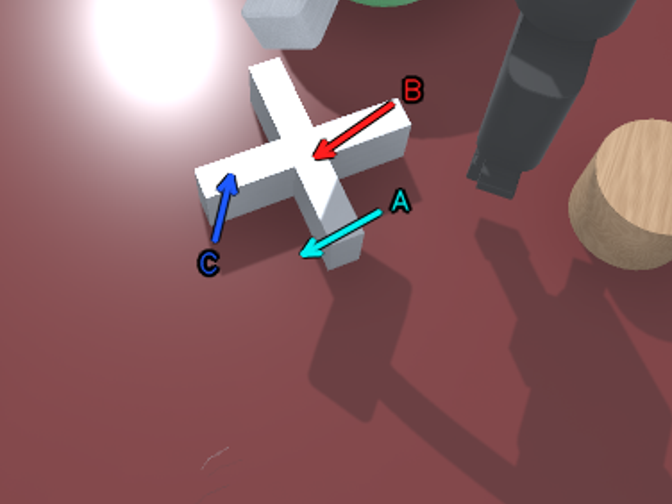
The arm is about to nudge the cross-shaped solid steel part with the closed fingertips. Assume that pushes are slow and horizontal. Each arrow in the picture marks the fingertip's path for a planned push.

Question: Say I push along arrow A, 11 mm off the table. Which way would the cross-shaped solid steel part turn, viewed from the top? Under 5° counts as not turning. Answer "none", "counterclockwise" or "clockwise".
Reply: clockwise
